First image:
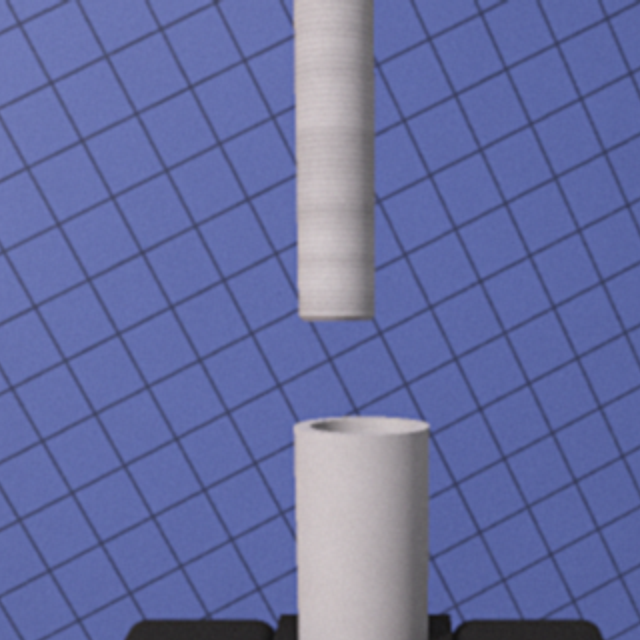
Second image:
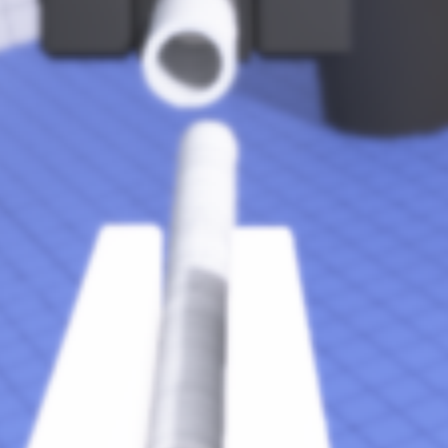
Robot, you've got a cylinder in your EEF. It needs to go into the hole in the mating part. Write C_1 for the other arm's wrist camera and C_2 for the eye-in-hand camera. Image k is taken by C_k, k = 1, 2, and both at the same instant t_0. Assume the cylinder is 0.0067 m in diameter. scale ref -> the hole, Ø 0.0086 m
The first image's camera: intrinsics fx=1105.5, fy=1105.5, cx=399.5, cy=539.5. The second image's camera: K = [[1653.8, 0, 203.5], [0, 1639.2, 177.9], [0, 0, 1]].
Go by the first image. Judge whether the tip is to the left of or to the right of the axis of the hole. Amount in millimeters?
Left, 2 mm

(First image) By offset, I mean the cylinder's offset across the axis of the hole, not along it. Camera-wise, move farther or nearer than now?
Nearer

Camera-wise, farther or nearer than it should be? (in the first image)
Farther

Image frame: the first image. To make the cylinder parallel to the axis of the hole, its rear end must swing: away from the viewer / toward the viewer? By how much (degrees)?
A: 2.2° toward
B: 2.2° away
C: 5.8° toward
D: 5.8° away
A

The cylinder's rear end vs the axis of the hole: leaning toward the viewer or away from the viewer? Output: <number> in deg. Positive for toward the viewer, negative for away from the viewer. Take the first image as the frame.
-2.2

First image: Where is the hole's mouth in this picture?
[361, 425]

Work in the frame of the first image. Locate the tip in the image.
[337, 321]

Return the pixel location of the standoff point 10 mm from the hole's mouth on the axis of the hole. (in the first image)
[360, 301]

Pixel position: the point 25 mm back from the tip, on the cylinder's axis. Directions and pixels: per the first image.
[334, 15]

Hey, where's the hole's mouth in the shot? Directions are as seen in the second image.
[189, 63]

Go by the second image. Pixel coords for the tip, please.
[207, 146]

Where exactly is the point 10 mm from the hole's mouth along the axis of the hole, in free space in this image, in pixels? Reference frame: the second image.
[186, 84]

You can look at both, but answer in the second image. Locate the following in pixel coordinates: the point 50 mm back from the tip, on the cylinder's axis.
[194, 330]

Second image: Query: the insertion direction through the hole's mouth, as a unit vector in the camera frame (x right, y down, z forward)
[0.02, -0.32, 0.95]

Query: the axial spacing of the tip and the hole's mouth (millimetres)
8 mm

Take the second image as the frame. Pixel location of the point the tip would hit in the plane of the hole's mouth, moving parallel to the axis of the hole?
[209, 127]

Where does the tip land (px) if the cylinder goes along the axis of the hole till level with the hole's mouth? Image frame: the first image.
[338, 413]

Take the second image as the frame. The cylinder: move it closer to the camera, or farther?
Closer

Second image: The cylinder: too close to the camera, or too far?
Too far
